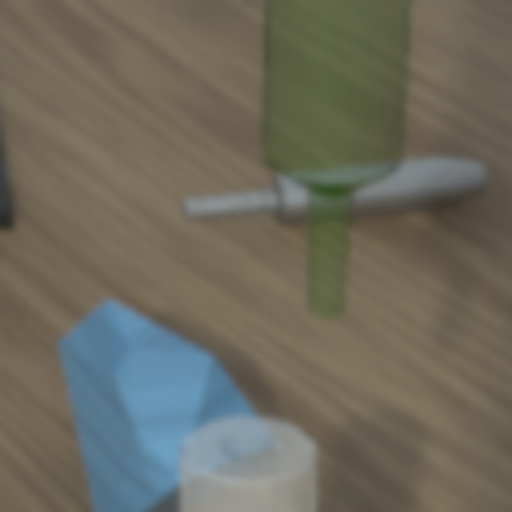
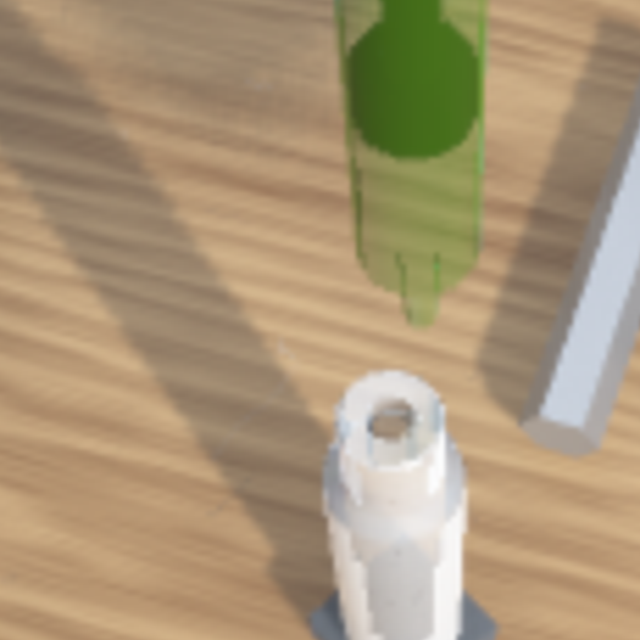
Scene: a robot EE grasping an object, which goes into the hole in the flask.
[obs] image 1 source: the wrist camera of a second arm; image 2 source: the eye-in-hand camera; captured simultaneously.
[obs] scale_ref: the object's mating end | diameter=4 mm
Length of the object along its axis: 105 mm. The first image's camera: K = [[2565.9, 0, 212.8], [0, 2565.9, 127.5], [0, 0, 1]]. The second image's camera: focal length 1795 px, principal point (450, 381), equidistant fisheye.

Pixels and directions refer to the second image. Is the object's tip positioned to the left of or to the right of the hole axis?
Right
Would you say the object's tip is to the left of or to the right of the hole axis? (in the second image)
Right
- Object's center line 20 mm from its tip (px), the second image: (417, 213)
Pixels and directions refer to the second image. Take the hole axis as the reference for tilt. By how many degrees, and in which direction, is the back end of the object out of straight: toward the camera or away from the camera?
2°, away from the camera
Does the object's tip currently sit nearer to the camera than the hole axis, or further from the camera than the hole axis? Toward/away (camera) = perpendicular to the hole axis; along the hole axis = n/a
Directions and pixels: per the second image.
Further
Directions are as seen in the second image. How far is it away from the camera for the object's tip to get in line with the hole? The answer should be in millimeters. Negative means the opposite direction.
-6.2
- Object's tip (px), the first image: (326, 311)
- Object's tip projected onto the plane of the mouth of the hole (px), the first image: (323, 434)
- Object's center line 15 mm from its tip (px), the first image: (332, 153)
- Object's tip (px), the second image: (420, 315)
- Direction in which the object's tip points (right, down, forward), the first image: [-0.02, 0.94, 0.35]
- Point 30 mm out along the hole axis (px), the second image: (382, 291)
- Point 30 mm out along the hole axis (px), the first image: (251, 137)
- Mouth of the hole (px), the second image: (390, 418)
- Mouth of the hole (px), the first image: (248, 447)
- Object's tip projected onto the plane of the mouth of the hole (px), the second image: (421, 365)
